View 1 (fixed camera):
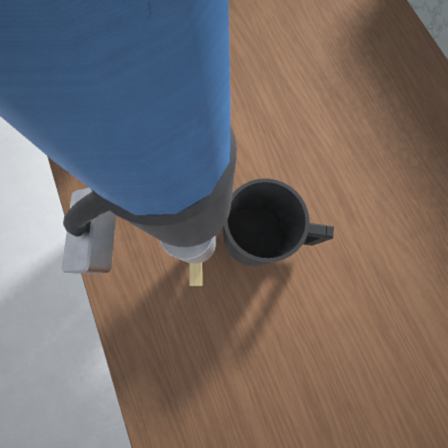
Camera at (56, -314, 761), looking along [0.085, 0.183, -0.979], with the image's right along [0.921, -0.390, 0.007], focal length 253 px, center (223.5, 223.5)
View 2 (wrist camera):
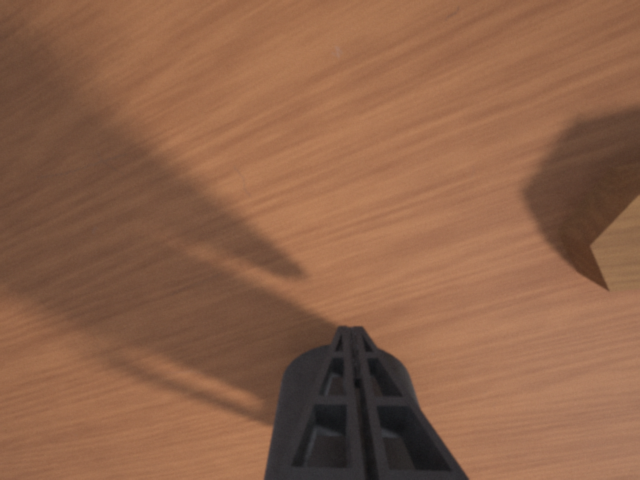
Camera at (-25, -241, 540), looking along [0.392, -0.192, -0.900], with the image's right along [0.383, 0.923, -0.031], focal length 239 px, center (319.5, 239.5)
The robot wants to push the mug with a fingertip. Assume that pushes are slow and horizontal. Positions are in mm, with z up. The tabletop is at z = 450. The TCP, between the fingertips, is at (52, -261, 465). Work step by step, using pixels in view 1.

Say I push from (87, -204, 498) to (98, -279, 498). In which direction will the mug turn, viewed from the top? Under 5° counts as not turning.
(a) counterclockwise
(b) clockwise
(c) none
Center of mass: (263, 230)
Path: (209, 170) to (246, 228)
Looking along the push, its line passes 17 mm right of the center of mass.
Pushing on the right turns it counterclockwise.
Answer: a
